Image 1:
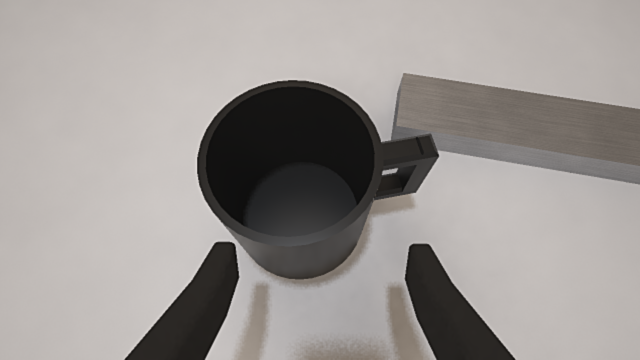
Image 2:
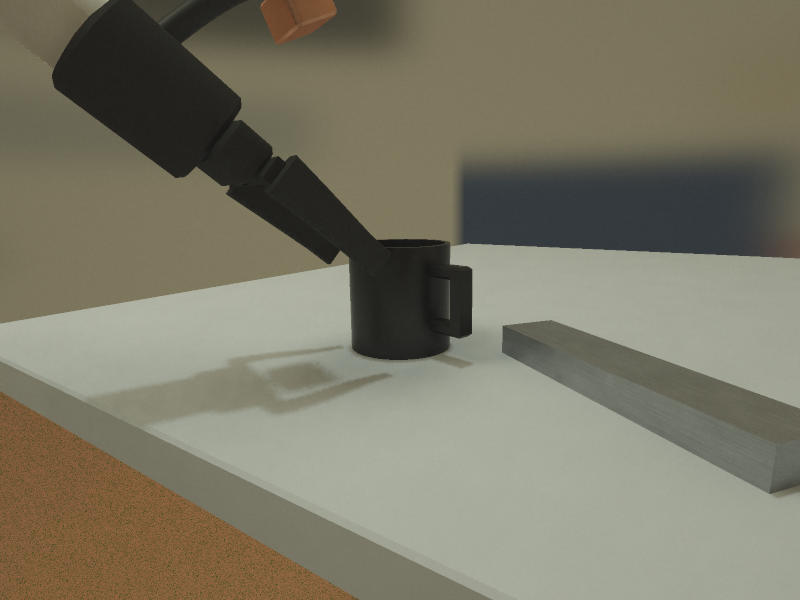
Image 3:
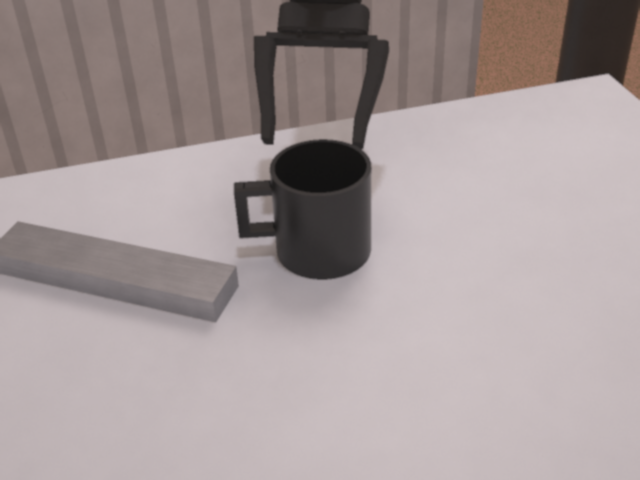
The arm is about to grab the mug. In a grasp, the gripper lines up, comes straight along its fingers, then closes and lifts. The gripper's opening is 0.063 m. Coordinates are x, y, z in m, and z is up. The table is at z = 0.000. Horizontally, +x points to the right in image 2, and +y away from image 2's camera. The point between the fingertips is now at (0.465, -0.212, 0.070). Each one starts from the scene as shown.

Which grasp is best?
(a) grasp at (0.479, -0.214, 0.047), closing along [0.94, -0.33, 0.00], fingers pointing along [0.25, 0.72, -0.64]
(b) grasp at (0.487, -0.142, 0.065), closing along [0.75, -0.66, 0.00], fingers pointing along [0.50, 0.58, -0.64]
(b)

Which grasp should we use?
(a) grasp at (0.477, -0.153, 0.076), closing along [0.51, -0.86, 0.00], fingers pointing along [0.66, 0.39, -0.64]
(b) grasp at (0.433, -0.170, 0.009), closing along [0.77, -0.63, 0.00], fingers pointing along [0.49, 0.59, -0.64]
(a)
